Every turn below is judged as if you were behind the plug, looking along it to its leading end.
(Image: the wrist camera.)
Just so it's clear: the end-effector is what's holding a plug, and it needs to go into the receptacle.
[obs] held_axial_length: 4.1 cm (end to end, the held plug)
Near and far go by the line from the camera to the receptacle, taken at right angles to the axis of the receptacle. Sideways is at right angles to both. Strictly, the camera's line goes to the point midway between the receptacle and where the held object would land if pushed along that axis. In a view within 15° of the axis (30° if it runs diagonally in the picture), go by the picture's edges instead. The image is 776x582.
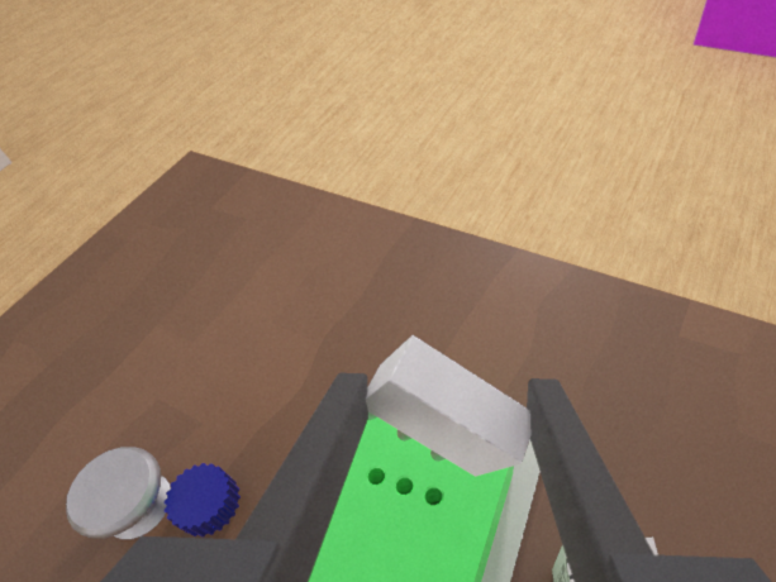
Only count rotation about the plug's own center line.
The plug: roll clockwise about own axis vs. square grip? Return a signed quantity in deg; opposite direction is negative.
23
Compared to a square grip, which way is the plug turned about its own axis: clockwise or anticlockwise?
Clockwise
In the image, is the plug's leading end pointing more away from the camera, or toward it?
Away
